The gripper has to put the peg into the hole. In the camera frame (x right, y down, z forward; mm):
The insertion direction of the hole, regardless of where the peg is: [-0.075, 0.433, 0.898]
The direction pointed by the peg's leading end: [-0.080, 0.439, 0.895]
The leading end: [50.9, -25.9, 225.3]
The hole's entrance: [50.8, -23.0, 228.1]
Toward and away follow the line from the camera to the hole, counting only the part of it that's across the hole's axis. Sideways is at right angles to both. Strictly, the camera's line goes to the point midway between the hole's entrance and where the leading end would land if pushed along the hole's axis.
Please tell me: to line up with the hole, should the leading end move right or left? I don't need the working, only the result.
Right
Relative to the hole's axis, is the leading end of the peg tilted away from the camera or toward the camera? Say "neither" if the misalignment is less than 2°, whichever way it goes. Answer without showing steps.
neither
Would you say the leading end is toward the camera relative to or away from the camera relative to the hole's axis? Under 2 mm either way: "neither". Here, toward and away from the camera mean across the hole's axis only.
neither
